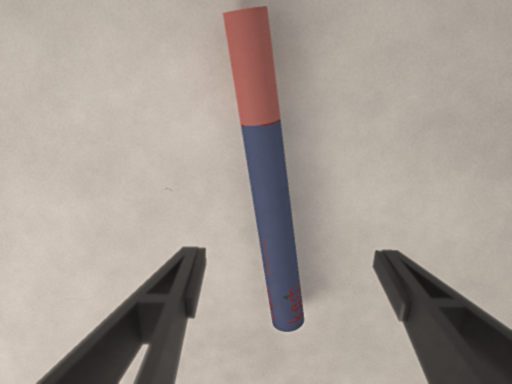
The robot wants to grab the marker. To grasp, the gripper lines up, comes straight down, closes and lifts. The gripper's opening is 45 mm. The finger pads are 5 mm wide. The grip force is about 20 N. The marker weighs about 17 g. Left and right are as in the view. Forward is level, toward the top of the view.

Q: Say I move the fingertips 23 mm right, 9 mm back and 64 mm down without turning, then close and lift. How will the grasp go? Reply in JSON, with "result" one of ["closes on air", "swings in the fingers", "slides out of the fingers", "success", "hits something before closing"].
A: {"result": "hits something before closing"}
